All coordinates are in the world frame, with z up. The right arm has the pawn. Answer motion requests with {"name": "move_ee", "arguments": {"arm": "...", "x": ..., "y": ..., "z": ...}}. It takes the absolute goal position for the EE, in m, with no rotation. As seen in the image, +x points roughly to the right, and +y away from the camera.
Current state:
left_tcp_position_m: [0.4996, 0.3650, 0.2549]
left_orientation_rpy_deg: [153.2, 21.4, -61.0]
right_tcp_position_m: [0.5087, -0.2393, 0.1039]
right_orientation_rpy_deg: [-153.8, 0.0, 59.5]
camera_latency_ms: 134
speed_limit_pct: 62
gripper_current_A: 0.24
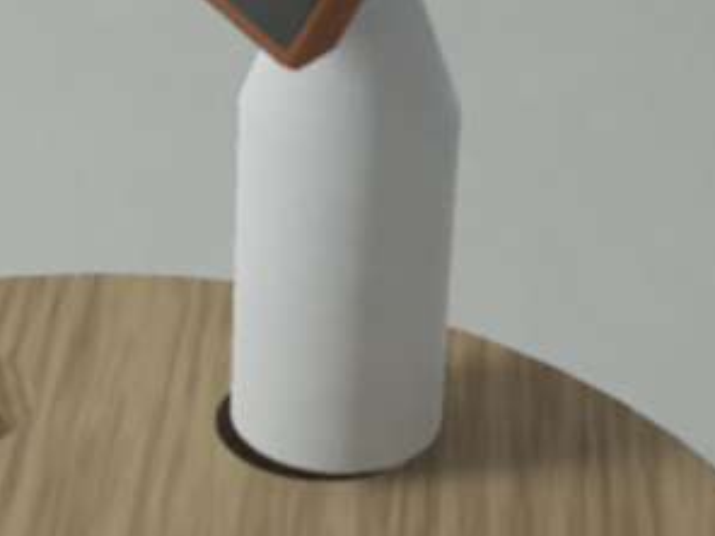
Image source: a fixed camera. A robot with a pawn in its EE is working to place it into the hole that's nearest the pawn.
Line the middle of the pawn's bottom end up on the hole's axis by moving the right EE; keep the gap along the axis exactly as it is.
{"name": "move_ee", "arguments": {"arm": "right", "x": 0.5069, "y": -0.2383, "z": 0.1039}}
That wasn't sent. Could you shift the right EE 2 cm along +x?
{"name": "move_ee", "arguments": {"arm": "right", "x": 0.5287, "y": -0.2393, "z": 0.1039}}
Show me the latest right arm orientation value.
[-153.8, 0.0, 59.5]
